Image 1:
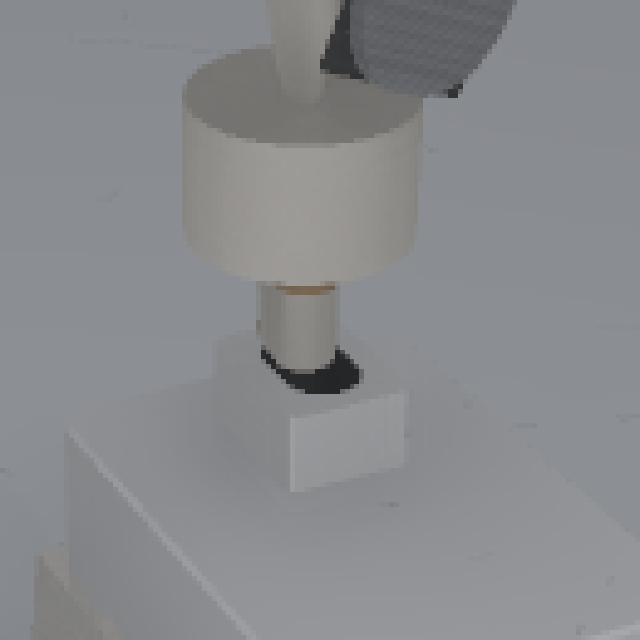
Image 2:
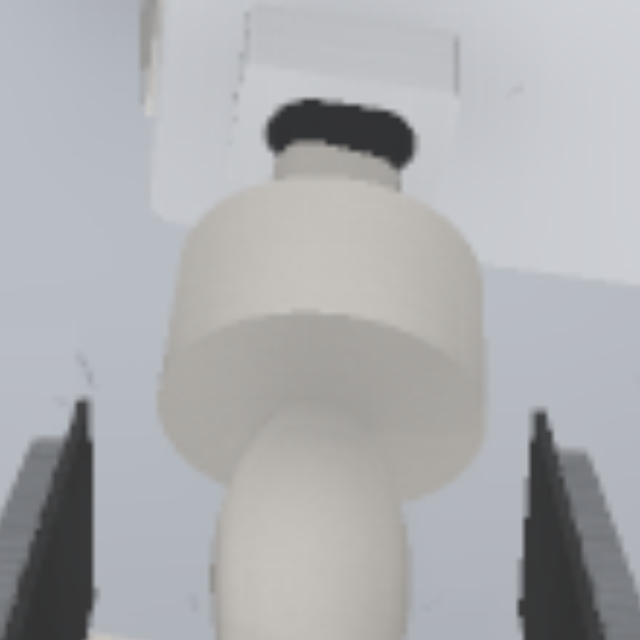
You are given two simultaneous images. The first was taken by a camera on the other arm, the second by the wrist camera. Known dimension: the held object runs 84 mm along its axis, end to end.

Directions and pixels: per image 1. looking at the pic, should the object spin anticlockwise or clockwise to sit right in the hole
anticlockwise
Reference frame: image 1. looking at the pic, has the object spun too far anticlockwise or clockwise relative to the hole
clockwise
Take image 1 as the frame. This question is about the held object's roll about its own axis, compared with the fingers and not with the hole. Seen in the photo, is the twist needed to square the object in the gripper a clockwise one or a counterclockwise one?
It's a counterclockwise twist.
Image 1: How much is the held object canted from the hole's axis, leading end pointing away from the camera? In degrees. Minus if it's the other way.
0
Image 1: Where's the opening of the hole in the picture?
(310, 363)
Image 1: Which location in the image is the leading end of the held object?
(295, 346)
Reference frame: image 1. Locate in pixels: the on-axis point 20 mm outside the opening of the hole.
(317, 172)
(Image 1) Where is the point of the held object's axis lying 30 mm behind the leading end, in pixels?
(304, 48)
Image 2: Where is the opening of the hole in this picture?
(341, 139)
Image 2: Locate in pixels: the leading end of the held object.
(337, 174)
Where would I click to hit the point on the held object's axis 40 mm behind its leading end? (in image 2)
(310, 591)
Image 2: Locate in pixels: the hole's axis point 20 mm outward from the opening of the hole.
(331, 317)
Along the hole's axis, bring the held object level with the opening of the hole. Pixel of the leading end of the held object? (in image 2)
(338, 155)
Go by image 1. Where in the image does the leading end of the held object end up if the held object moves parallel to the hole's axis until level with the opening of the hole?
(295, 368)
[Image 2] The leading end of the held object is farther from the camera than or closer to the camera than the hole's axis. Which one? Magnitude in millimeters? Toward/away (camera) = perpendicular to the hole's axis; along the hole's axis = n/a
Farther, 1.8 mm
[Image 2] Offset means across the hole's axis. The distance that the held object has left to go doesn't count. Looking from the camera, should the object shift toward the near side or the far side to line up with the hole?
Near side
